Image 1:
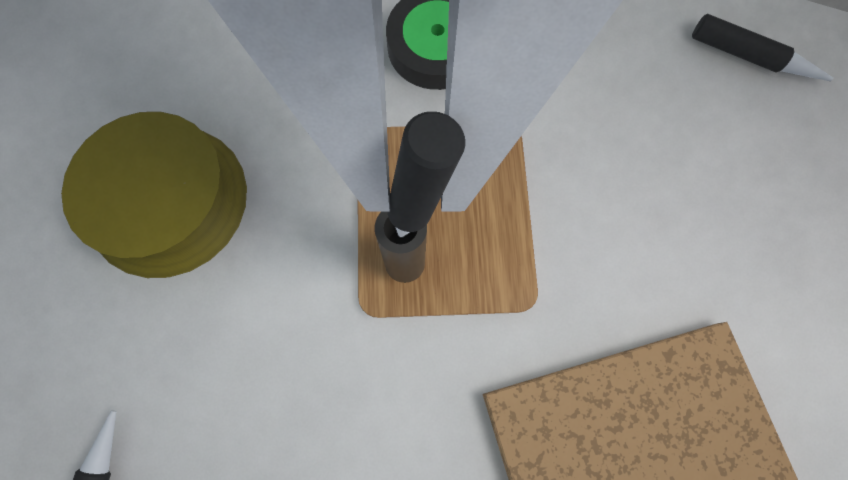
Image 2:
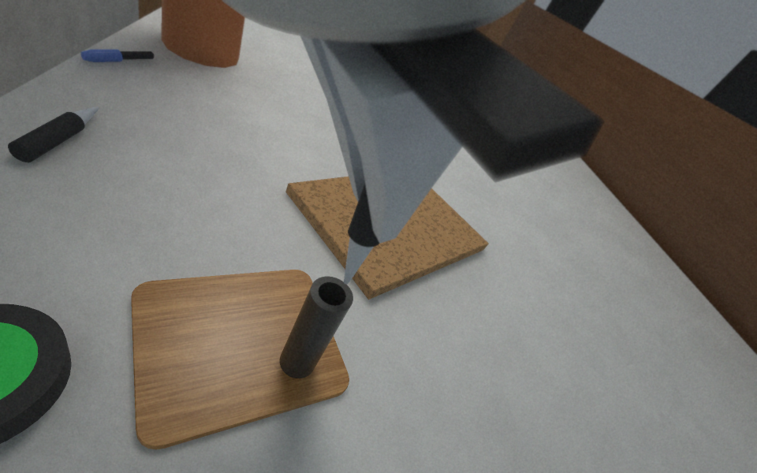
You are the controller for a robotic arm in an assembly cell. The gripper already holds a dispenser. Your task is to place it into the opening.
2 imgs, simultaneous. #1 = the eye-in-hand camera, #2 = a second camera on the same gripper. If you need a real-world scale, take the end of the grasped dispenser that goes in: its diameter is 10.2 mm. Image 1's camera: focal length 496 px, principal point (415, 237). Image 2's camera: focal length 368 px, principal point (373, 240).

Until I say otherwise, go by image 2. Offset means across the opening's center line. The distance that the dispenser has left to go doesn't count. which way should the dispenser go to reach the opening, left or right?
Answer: left
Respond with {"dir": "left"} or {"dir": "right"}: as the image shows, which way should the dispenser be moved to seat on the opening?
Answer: {"dir": "left"}
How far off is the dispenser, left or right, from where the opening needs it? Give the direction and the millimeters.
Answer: 2.8 mm right
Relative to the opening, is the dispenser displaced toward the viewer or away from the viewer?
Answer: Away from the viewer
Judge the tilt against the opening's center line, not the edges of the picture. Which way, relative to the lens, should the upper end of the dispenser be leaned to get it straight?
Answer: Toward the lens
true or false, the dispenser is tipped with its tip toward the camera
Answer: true
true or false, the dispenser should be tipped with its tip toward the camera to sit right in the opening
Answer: false
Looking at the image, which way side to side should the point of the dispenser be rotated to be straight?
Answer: Left
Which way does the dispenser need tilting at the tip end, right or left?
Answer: Left
